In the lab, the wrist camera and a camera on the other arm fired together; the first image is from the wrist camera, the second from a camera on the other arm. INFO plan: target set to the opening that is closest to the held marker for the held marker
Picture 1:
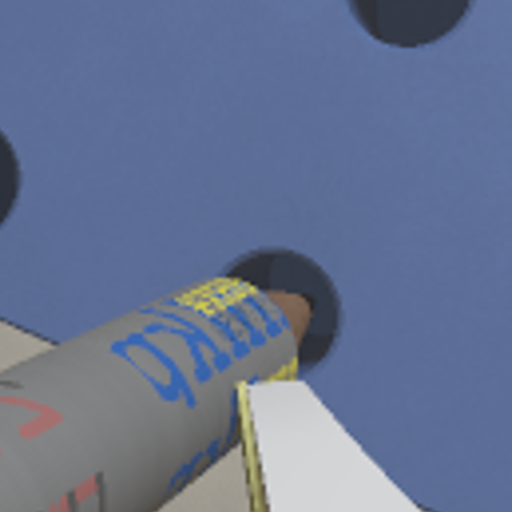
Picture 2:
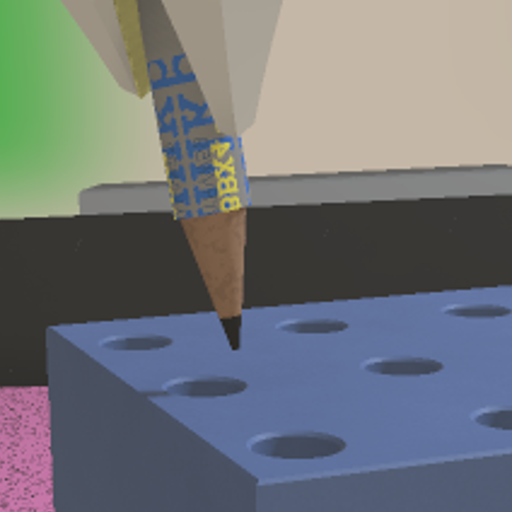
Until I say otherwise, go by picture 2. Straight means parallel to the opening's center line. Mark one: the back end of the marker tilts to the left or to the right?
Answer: left
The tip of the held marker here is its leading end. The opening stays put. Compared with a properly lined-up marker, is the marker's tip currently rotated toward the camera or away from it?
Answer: The tip is rotated 4° toward the camera.
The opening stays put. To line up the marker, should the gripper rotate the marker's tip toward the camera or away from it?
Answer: Rotate the tip 4° away from the camera.
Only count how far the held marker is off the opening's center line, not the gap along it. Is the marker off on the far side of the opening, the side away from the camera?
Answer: No
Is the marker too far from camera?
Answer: No
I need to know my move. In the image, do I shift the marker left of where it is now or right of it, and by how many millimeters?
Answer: Left of it, 5.6 mm
